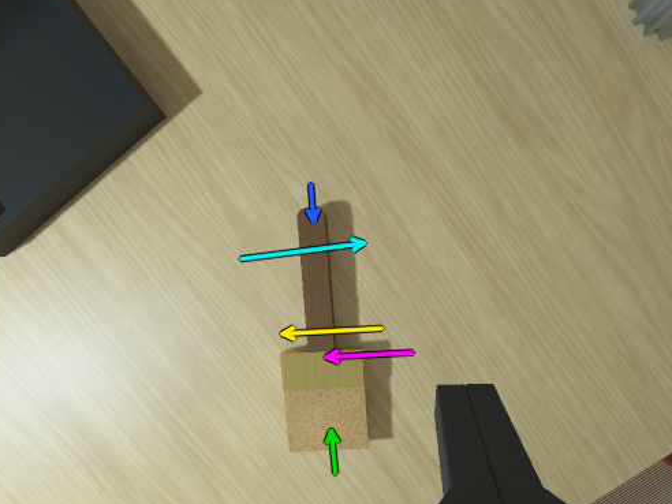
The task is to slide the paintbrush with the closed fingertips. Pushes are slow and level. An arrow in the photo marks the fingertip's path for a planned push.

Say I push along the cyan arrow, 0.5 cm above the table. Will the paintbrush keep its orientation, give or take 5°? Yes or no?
No
